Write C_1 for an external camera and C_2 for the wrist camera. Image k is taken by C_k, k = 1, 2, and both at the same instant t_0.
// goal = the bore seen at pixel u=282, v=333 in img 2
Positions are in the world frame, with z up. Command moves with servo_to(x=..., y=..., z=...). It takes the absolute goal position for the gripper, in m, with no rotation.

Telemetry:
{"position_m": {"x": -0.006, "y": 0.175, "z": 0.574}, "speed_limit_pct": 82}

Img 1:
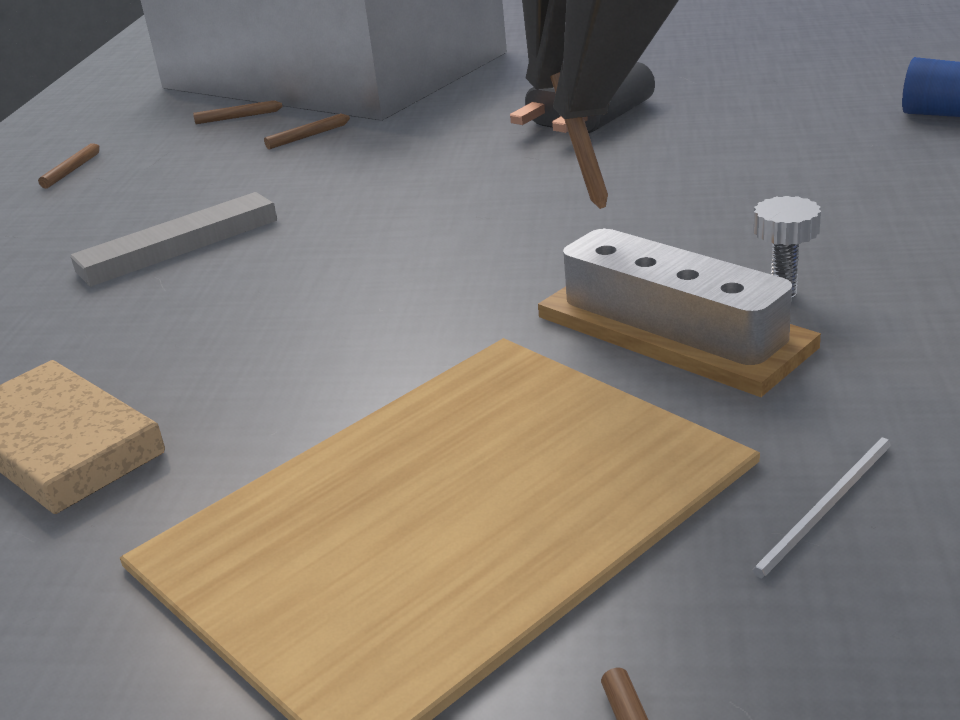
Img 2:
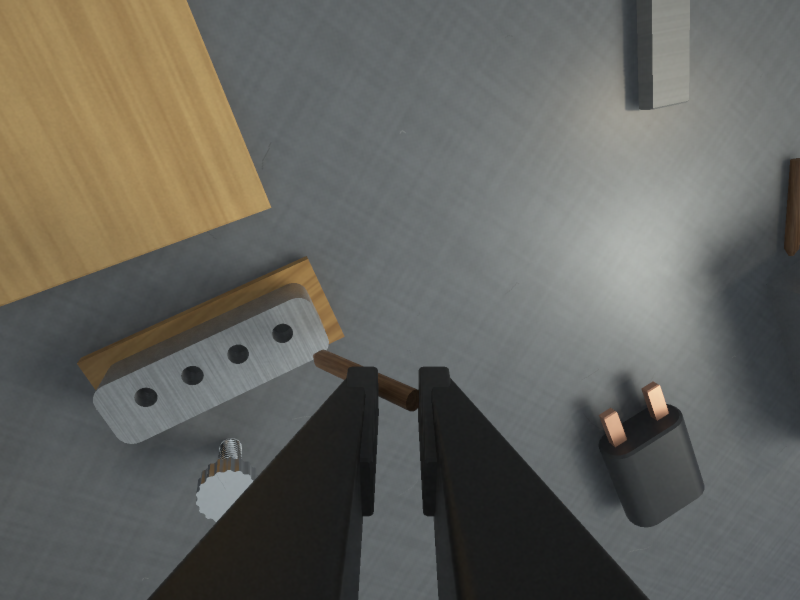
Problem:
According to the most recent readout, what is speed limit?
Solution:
82%
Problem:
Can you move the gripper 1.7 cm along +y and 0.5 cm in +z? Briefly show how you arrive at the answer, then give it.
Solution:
Now at {"x": -0.006, "y": 0.175, "z": 0.574}
Move by {"x": 0.000, "y": 0.017, "z": 0.005}
x: -0.006 + 0.000 = -0.006
y: 0.175 + 0.017 = 0.192
z: 0.574 + 0.005 = 0.579
Answer: servo_to(x=-0.006, y=0.192, z=0.579)
